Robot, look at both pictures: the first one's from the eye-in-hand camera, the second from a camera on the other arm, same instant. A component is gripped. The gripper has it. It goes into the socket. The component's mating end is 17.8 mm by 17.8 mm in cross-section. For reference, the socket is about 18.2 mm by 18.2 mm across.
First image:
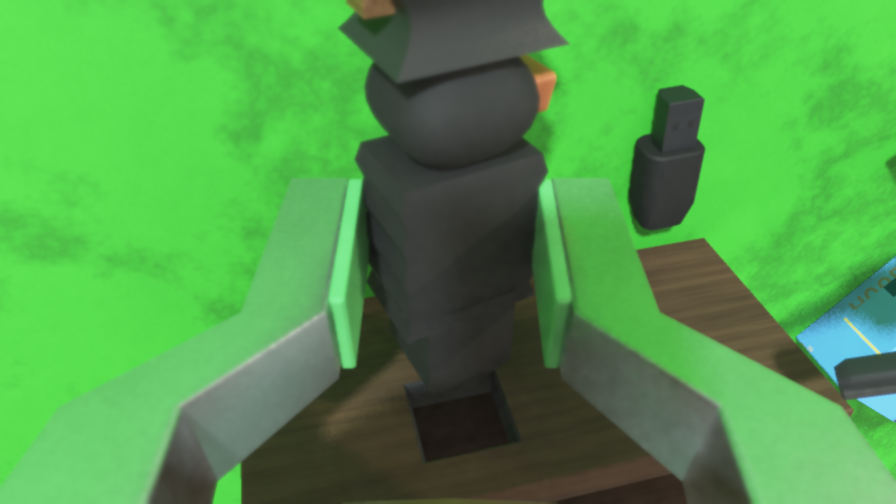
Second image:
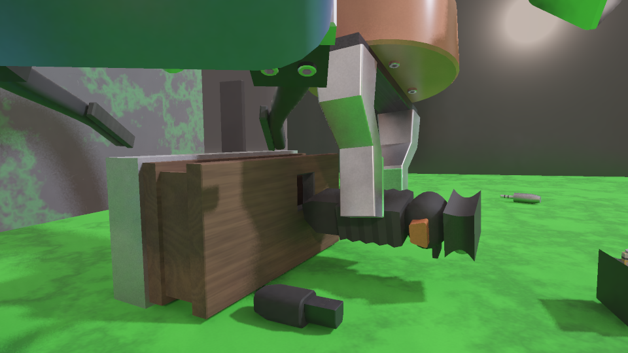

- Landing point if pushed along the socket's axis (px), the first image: [448, 375]
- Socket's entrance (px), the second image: [306, 191]
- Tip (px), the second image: [307, 208]
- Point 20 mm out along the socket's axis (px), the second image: [340, 193]
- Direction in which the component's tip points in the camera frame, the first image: [-0.01, 0.78, 0.63]

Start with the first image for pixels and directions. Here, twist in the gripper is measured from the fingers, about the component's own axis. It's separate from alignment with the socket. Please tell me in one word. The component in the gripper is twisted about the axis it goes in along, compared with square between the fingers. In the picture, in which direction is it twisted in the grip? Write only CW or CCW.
CCW

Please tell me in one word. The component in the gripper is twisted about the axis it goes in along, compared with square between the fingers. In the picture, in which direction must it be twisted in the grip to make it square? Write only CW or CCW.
CW
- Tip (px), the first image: [448, 374]
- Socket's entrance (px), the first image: [460, 411]
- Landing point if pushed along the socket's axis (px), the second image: [306, 208]
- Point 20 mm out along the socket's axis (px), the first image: [459, 342]

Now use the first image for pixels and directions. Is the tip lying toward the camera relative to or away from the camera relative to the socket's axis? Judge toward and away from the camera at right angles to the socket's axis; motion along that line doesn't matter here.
Away

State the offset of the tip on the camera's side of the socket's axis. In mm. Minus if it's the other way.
-9.3
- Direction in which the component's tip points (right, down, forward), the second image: [-0.86, -0.03, 0.50]
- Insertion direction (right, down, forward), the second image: [-0.88, -0.03, 0.48]

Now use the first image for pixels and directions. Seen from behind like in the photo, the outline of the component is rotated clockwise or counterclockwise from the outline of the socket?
counterclockwise

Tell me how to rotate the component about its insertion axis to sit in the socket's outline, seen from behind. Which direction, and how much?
Clockwise, 15 degrees

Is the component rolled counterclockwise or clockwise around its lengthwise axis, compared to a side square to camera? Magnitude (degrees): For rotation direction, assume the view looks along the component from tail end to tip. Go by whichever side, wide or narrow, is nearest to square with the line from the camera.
29 degrees counterclockwise
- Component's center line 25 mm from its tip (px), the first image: [449, 285]

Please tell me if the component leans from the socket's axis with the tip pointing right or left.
Left

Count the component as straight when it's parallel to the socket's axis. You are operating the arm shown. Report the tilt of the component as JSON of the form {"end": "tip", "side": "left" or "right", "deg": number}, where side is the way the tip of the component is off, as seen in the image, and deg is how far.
{"end": "tip", "side": "left", "deg": 2}
